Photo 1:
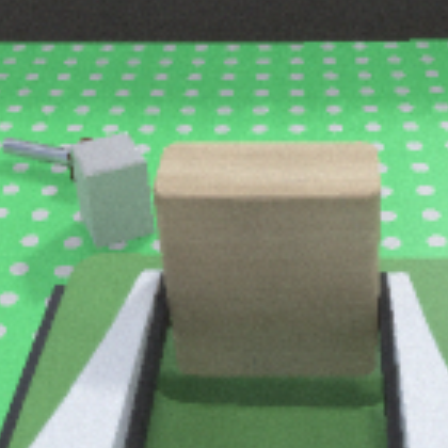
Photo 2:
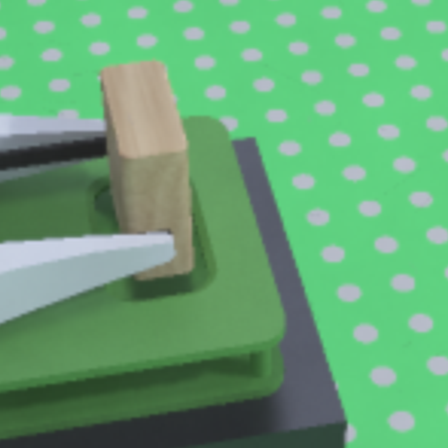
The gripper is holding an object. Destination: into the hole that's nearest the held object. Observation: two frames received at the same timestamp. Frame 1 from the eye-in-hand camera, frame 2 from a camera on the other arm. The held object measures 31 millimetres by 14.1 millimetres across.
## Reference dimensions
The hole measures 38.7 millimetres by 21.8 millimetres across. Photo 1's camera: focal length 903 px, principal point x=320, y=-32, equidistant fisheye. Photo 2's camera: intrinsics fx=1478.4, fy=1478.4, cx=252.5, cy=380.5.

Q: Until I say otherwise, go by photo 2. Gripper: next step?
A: It's lined up and straight, so slide it straight in.
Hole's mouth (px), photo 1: x=276, y=351
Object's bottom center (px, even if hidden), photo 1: x=277, y=347
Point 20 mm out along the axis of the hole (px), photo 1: x=273, y=256
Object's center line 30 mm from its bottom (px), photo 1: x=269, y=197
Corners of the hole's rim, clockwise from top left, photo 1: x=166, y=303, x=394, y=306, x=402, y=400, x=146, y=395
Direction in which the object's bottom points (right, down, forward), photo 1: [0.01, 0.93, 0.36]
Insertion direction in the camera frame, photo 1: [0.00, 0.94, 0.35]
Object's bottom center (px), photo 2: x=152, y=230
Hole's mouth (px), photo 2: x=149, y=231
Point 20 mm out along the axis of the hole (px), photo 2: x=144, y=164
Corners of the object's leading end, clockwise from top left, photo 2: x=112, y=191, x=168, y=183, x=193, y=271, x=134, y=281
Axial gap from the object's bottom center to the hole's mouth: 0 mm
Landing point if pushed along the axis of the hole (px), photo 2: x=152, y=231
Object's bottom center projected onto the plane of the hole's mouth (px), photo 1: x=277, y=348

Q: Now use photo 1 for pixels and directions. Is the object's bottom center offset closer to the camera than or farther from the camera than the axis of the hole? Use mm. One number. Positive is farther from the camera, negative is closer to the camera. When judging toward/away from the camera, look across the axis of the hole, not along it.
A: 1

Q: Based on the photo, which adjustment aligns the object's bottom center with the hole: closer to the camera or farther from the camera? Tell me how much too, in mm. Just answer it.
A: Closer, 1 mm
